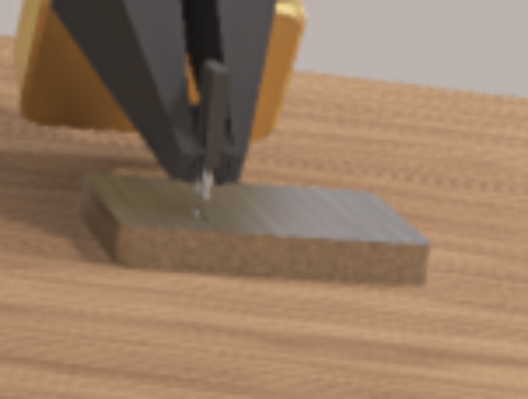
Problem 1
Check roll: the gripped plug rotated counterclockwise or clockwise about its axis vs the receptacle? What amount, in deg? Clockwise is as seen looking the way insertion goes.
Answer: Hard to tell from this view: somewhere between 33° clockwise and 6° counterclockwise. I'd look again from closer, or from another side.

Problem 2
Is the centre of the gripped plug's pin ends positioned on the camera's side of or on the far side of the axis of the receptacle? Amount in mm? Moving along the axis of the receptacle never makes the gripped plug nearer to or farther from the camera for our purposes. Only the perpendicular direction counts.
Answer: Unclear from this view: somewhere between 4 mm to the camera's side and 11 mm to the far side. I'd look again from closer, or from another side.

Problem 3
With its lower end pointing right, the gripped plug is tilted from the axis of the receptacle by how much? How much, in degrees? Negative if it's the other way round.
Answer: 0

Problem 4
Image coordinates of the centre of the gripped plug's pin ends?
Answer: (202, 194)

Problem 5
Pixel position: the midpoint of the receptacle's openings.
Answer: (200, 212)

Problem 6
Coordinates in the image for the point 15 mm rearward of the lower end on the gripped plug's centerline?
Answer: (210, 121)

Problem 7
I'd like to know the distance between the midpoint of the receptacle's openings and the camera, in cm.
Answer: 60.5 cm

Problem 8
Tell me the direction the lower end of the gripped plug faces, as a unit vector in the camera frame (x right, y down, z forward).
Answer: [-0.12, 0.98, 0.18]

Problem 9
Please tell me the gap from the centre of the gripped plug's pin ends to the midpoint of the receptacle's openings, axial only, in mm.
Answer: 4

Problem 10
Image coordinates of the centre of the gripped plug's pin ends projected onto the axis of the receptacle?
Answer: (202, 194)

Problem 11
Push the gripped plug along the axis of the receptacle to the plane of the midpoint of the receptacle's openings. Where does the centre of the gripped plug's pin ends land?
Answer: (200, 213)
